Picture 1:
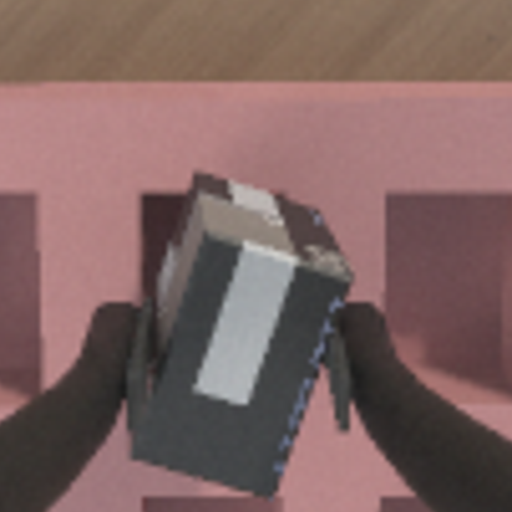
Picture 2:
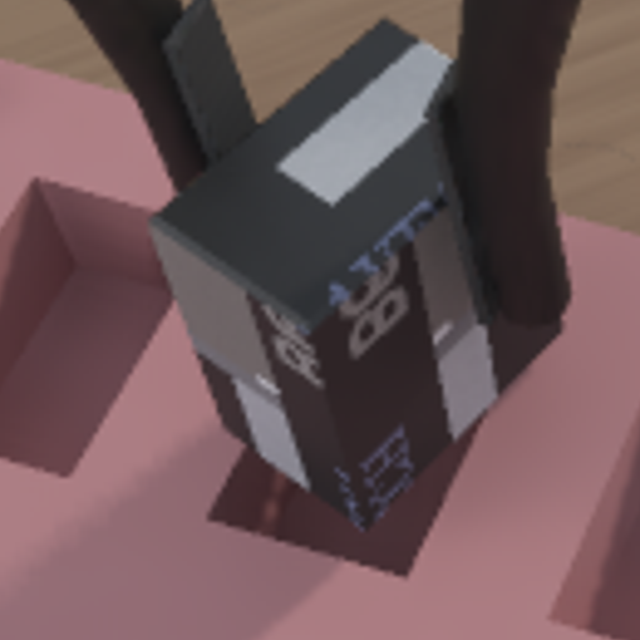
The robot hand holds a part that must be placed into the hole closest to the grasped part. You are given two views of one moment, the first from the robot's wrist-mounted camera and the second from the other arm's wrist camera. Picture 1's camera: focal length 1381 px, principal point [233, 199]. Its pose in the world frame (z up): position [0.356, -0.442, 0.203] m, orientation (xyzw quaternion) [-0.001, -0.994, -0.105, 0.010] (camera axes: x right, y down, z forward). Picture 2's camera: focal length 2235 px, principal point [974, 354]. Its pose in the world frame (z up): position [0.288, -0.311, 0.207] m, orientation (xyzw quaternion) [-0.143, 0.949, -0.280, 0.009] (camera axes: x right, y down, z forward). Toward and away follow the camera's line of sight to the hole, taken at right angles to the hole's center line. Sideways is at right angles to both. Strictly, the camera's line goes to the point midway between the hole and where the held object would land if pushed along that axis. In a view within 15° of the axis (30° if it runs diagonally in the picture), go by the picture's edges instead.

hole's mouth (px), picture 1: [212, 300]
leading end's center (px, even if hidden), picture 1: [224, 284]
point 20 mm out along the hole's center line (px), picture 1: [213, 351]
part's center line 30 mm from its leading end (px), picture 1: [239, 364]
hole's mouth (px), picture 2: [374, 414]
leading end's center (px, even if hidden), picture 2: [398, 381]
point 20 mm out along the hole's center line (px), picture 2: [332, 284]
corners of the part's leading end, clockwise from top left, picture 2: [235, 431], [428, 249], [554, 334], [365, 525]
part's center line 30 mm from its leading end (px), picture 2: [350, 175]
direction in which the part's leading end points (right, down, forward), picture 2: [-0.10, 0.52, 0.85]
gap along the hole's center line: 0.002 m
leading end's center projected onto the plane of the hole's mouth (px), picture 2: [402, 394]
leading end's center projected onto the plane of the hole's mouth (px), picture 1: [224, 280]
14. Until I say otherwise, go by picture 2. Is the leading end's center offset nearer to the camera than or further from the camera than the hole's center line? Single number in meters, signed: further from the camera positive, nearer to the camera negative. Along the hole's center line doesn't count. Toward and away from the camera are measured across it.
0.001
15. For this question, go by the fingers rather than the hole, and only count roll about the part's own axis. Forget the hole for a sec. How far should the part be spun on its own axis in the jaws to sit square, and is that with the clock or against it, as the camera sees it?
19 degrees against the clock
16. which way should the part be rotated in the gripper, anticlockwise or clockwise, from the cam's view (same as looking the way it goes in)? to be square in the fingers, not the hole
anticlockwise
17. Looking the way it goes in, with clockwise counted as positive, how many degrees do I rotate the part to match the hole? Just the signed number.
-19
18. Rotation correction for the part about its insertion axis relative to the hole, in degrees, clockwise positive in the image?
-19
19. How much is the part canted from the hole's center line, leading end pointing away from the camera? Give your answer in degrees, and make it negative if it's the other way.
1
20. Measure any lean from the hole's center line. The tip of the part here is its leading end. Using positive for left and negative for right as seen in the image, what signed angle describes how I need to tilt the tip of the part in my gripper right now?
-2°
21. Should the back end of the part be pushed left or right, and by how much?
Left, 2°
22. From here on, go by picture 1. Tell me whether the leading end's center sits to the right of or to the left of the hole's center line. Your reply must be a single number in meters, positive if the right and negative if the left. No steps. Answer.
0.002
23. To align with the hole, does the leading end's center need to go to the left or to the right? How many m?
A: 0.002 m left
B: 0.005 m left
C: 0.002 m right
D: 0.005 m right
A
